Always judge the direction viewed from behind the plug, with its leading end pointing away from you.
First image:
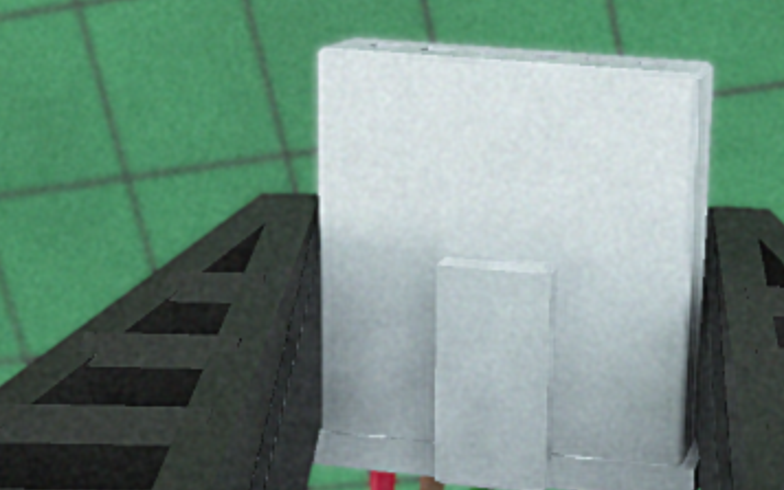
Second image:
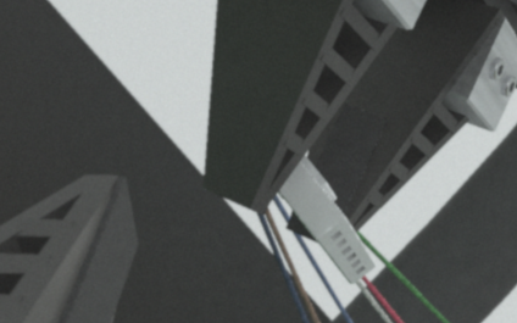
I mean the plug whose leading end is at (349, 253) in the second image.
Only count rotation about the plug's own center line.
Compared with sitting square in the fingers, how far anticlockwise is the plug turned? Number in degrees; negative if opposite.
13
